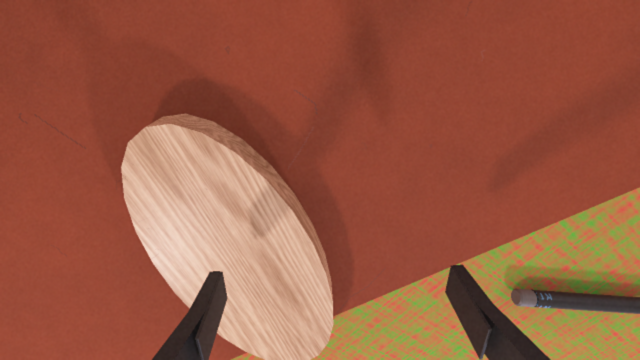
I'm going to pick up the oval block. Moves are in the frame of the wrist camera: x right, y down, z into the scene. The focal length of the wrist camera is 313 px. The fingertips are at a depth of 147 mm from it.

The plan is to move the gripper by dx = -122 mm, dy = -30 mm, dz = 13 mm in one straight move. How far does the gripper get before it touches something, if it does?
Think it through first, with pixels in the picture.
Path of the gripper's tip: [337, 281] to [96, 213]
Height above the table: 40 mm to 12 mm
After 101 mm, a finger hits the oval block at [247, 237].
Answer: About 101 mm
